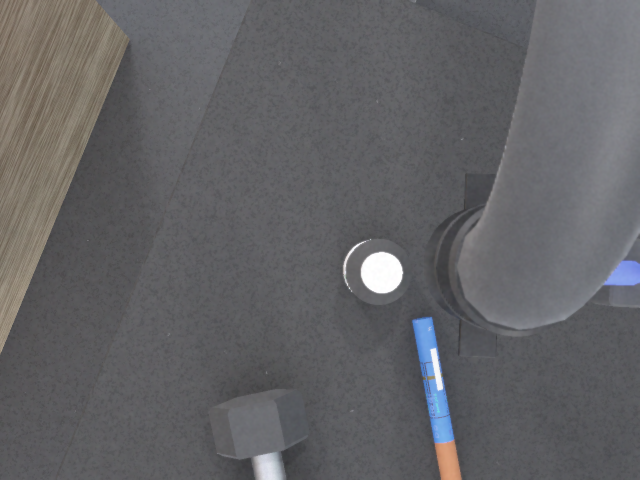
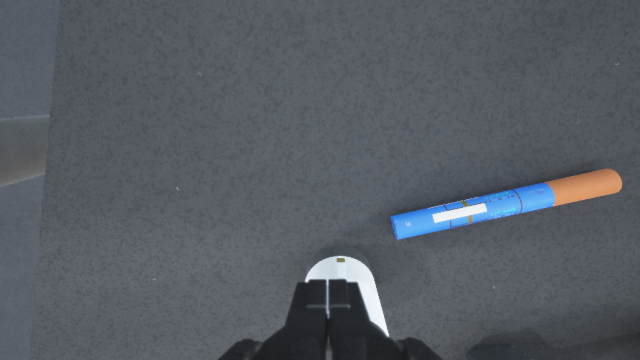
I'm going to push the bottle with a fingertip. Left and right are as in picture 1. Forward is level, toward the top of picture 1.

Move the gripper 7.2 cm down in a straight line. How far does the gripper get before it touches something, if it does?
All the way
